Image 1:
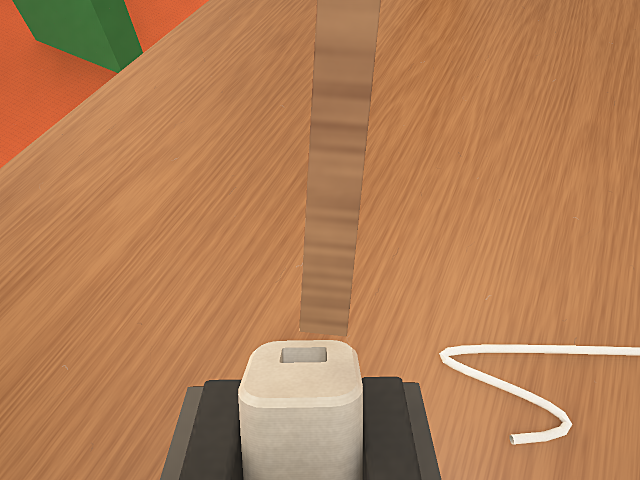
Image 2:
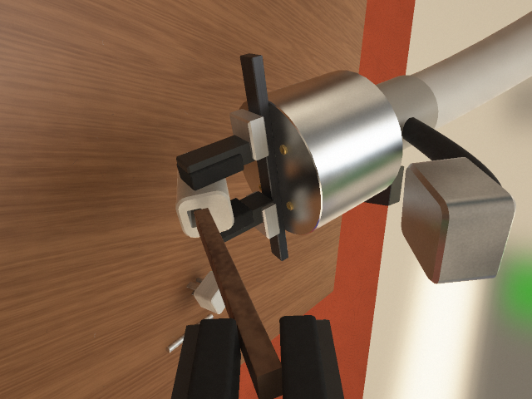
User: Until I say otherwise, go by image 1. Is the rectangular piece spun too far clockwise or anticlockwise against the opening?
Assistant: clockwise

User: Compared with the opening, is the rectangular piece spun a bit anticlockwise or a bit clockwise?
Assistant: clockwise

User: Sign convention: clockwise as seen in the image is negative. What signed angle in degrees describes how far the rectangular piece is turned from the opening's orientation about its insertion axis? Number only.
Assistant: -5

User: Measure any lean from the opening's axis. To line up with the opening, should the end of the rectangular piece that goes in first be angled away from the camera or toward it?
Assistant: toward

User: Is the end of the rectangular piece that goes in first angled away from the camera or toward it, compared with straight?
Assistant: away

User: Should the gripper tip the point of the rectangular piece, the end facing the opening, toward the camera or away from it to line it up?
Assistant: Toward the camera

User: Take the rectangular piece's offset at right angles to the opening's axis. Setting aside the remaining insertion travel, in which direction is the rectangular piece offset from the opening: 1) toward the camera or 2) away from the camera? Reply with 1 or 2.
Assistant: 1

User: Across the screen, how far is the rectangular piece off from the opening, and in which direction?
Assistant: 4.4 mm to the right

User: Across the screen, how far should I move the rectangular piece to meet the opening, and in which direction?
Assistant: 4.4 mm to the left

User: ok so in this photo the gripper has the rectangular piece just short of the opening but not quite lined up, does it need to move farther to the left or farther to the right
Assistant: farther to the left

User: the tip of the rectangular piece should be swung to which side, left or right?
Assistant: right
